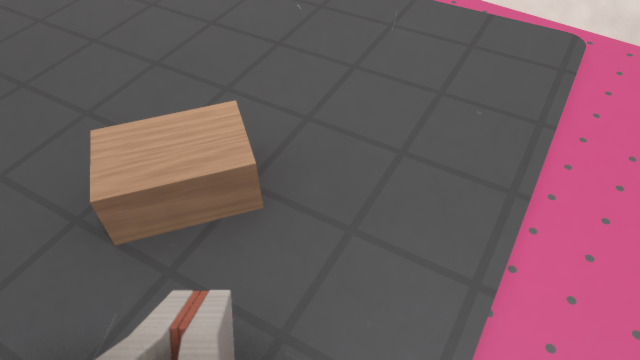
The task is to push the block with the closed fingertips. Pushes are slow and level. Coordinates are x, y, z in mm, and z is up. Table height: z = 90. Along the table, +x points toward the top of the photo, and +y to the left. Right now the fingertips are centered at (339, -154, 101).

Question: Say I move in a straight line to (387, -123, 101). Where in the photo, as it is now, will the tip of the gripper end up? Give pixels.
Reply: (136, 197)

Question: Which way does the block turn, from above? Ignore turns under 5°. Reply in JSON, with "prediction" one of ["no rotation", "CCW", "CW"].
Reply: {"prediction": "CW"}
